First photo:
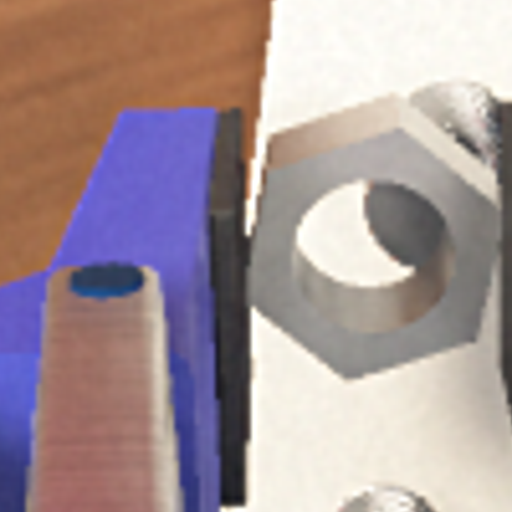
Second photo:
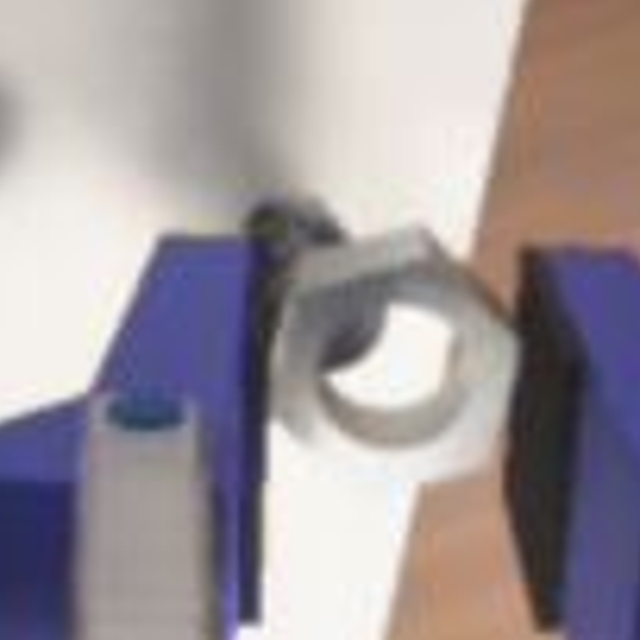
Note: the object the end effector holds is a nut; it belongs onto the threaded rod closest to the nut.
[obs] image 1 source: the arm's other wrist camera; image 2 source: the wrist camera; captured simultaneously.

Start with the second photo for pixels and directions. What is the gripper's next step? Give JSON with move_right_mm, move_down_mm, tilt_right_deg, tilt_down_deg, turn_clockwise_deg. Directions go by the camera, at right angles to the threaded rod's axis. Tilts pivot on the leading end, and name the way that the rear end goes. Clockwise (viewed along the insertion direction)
{"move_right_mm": -4.6, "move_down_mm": -1.1, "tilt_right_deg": 10, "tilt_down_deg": 0, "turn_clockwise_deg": 0}
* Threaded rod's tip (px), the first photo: (429, 211)
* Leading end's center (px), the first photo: (369, 214)
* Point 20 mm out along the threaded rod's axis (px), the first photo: (399, 302)
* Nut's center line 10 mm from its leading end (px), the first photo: (373, 256)
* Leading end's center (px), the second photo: (388, 338)
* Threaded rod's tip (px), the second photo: (329, 316)
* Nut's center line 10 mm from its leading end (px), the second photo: (393, 380)
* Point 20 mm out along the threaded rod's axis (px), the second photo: (378, 399)
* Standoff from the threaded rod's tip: 3.6 mm
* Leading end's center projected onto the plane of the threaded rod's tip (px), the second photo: (379, 324)
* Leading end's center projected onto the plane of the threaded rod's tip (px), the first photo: (375, 200)
